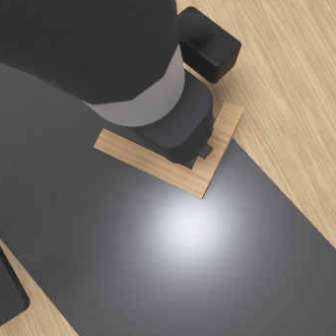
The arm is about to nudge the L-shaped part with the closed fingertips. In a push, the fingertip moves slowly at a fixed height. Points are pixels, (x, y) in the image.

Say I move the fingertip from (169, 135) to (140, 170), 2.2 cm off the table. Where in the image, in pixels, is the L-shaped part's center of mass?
(179, 155)

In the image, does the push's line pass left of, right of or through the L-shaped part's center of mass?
Left of it

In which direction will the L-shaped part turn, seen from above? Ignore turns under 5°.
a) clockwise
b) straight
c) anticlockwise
c
